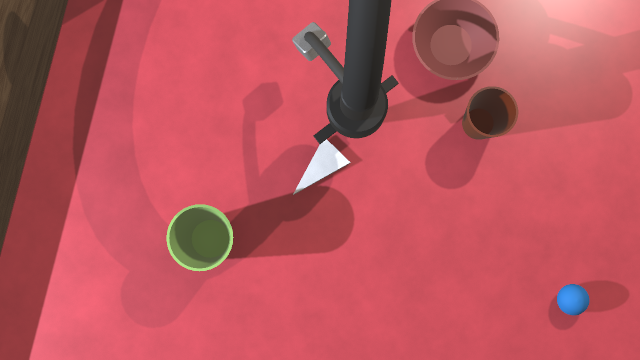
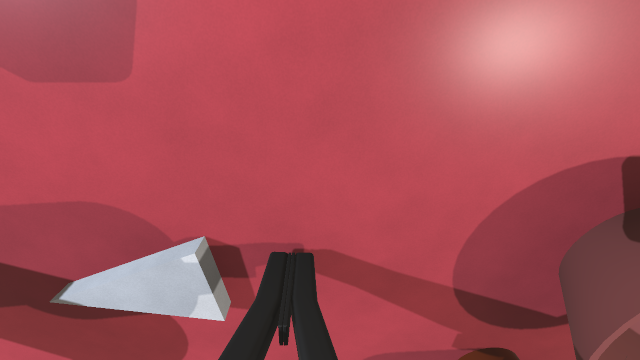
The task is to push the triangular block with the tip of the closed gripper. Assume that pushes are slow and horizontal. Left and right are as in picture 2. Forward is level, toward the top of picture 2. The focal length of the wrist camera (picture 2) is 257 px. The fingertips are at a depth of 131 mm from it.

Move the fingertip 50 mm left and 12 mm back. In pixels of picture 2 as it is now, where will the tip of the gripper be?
[198, 278]

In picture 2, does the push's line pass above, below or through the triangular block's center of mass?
Through it

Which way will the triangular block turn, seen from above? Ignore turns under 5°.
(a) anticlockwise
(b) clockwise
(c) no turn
c
